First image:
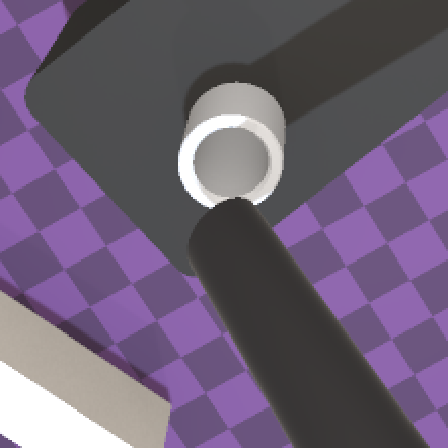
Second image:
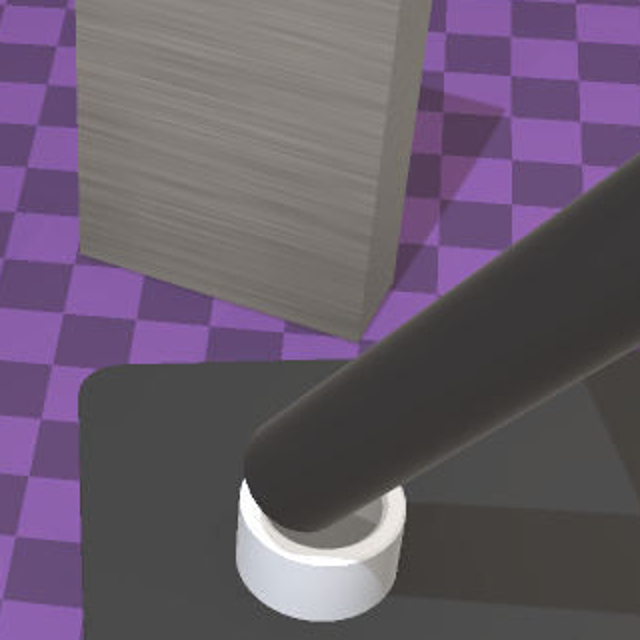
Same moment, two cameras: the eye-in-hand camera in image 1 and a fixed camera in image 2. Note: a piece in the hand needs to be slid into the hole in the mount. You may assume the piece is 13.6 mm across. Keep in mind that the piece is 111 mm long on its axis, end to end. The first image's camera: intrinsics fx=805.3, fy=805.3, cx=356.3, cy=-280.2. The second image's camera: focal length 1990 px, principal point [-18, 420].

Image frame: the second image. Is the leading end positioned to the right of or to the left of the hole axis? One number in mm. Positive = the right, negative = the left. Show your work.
Leading end at [298, 474], hole at [322, 499]
Gap along the axis ≈ 9.9 mm
Pushed straight in, it lands at [292, 531]
Its miss has a component of 26.7 px to the left
Scale that way ≈ 8.69 px/mm
Offset = 26.7 / 8.69 = 3.1 mm
So: -3.1
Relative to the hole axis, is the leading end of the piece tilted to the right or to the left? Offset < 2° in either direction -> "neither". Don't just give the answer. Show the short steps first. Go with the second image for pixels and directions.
Leading end at [298, 474]
50 mm back along its center line: [558, 304]
If it were straight, that would be at [333, 122]
The difference has a component of 241.1 px to the right
At about 11.12 px/mm, that's 241.1 / 11.12 = 21.7 mm
Its back end leans asin(21.7 / 50) = 26° that way, so its leading end points to the left
So: left
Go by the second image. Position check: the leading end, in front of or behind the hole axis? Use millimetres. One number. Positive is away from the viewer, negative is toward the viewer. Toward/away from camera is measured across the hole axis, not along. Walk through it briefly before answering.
The second image: leading end at [298, 474], hole at [322, 499]
The first image: leading end at [224, 235], hole at [230, 164]
Let g be the gap along the axis, d the offset away from the second image's camera, and s the offset to the right in the second image
s ≈ -3.1 mm
In the second image it looks 2.5 mm out along the axis: 0.66 g + 0.75 d + 0.01 s = 2.5
In the first image it looks 10.7 mm out along the axis: 0.58 g - 0.64 d - 0.5 s = 10.7
Solving: g = 9.9 mm, d = -5.3 mm
So: -5.3
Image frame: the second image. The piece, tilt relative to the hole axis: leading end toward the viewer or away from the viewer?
away
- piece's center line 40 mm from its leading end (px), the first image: [351, 434]
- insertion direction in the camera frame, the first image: [-0.05, -0.11, 0.99]
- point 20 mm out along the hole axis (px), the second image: [336, 381]
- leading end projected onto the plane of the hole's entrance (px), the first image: [230, 195]
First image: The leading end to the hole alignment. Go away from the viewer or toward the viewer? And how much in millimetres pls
toward, 6.1 mm
